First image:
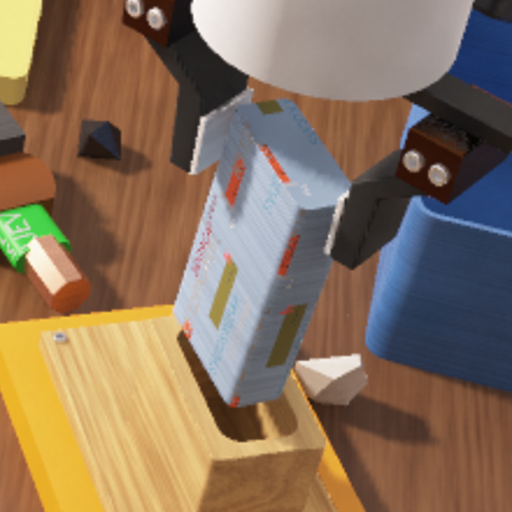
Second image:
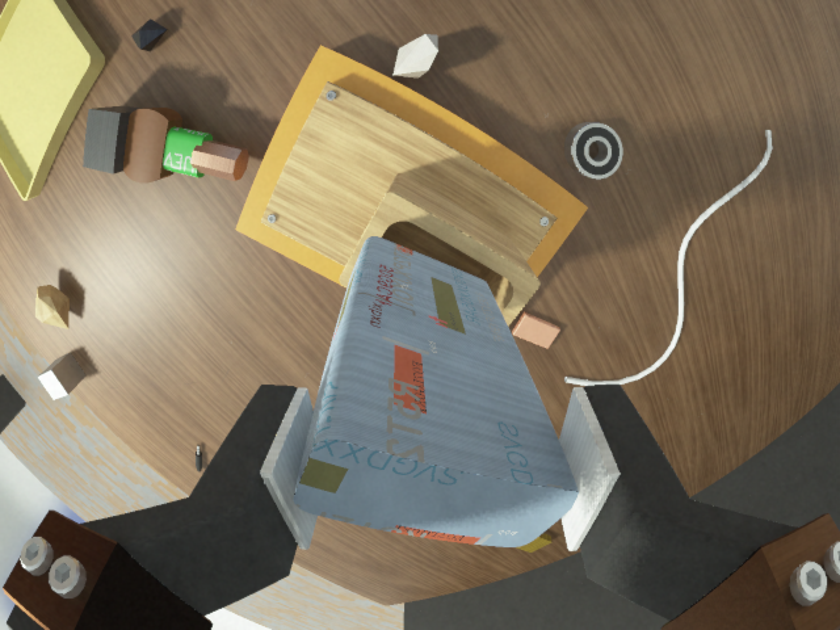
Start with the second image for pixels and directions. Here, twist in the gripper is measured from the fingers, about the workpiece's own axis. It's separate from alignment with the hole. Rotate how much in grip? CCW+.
+26.0°

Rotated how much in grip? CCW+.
-26.0°

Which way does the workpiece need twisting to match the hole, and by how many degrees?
Clockwise, 6.3°

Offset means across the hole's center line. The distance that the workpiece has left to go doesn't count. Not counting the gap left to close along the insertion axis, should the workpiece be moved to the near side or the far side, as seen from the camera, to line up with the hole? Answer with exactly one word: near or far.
far

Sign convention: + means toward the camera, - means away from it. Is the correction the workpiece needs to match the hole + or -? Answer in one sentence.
The correction is -.

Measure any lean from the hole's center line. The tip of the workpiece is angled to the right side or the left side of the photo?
It is angled to the left side.

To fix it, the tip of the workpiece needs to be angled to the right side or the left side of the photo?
It needs to be angled to the right side.

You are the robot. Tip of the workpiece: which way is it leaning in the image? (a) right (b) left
b

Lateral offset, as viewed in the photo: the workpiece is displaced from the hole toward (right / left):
Left
